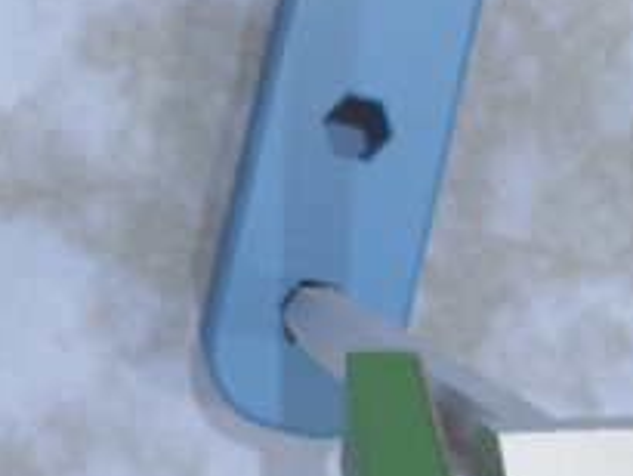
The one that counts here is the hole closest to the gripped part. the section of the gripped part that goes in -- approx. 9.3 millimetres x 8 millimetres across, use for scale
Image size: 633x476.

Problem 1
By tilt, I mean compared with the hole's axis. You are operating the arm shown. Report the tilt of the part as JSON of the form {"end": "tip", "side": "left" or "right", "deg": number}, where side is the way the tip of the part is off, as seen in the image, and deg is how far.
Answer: {"end": "tip", "side": "left", "deg": 7}
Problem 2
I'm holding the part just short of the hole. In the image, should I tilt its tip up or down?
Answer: Down
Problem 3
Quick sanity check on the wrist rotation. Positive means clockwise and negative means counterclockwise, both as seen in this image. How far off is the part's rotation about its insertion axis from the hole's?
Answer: -14°
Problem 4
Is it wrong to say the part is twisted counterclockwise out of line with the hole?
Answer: No
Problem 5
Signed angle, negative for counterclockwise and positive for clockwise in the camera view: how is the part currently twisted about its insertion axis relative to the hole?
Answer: -14°
